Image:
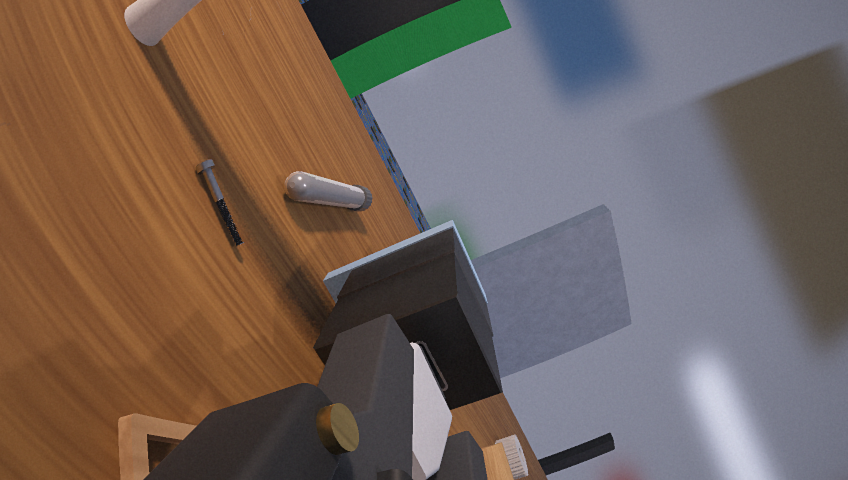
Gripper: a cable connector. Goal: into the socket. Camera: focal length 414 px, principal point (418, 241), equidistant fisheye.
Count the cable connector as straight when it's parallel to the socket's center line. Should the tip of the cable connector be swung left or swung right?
It should be swung left.
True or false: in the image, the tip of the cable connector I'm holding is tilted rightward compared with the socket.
True
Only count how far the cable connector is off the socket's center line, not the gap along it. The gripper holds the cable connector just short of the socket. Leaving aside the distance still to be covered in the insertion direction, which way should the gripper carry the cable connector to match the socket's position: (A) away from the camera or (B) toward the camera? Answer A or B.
A
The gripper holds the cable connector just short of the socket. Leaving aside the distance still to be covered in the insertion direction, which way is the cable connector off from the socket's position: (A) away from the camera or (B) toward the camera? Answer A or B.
B
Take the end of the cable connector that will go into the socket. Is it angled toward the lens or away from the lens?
Away from the lens
